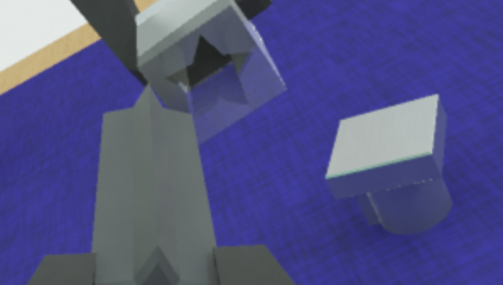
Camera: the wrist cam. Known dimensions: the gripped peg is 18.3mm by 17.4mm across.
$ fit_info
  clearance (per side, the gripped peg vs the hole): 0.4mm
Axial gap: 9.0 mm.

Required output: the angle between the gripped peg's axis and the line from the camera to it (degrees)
21.6°

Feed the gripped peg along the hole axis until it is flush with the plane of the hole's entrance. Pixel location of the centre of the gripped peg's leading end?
[146, 109]

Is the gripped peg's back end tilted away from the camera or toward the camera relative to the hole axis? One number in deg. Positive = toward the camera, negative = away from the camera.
0.5

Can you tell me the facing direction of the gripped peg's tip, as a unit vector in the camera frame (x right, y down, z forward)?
[0.00, -0.43, 0.90]

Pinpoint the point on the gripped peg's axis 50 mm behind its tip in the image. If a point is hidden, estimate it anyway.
[153, 244]

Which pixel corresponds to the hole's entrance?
[212, 78]

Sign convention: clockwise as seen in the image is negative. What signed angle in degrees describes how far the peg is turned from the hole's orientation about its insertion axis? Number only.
-18.2

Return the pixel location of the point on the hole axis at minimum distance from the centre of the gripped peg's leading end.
[216, 93]

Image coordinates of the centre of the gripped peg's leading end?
[147, 125]

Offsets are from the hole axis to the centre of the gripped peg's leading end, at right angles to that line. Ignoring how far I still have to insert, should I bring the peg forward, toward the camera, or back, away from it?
I should bring it forward.

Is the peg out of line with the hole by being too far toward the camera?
No
